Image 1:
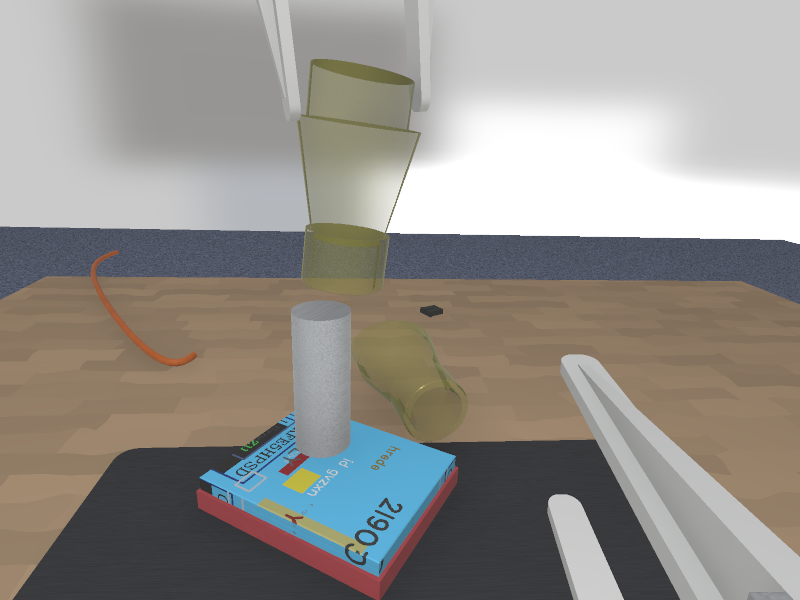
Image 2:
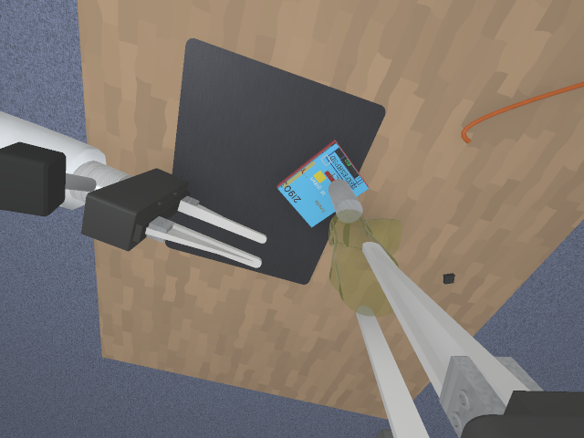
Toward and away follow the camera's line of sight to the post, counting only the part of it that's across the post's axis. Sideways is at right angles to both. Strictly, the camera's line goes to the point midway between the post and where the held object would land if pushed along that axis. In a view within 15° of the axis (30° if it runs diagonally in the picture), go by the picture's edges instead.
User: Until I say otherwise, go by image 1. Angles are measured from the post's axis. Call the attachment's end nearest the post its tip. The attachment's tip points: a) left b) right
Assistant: a
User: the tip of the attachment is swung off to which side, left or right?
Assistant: left
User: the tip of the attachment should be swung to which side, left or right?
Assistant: right
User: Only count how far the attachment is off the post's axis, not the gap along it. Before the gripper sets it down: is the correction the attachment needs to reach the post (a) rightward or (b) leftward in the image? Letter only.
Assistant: b
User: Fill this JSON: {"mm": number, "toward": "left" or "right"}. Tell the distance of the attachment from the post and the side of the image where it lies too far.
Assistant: {"mm": 9, "toward": "right"}
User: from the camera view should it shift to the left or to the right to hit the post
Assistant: to the left
